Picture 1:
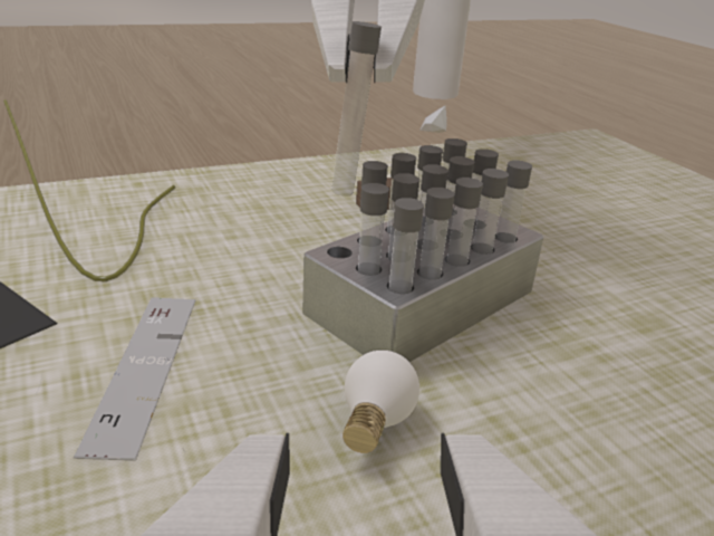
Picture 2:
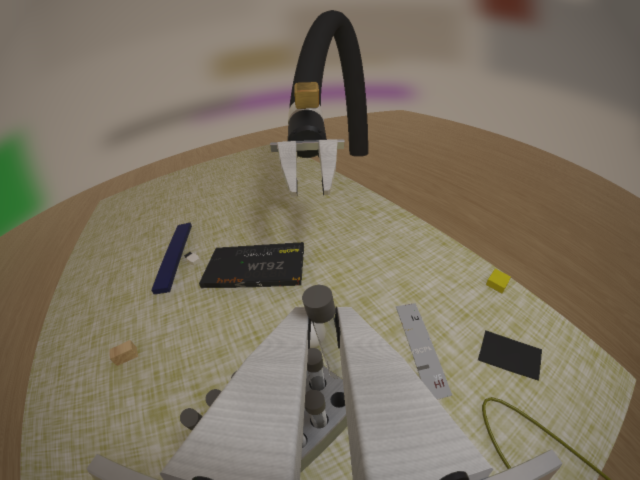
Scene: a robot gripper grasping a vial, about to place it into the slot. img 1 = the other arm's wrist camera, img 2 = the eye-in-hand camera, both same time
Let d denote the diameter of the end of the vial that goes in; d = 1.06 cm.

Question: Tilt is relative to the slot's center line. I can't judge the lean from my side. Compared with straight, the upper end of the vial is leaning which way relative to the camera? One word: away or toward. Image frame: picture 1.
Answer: away
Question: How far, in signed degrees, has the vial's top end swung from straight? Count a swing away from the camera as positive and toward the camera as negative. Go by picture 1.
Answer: +2°
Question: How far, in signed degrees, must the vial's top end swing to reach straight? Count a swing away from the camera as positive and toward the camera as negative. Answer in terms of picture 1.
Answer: -2°
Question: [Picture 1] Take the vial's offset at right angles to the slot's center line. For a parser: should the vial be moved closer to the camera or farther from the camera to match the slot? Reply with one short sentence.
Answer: It should be moved farther from the camera.
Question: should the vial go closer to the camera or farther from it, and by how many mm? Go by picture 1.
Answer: farther from the camera, 6 mm
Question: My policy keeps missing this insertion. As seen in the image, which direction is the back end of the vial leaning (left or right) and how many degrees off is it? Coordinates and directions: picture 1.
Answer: Right, 5 degrees
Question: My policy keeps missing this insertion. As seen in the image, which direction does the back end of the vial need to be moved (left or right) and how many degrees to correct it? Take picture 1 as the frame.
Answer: Left, 5 degrees
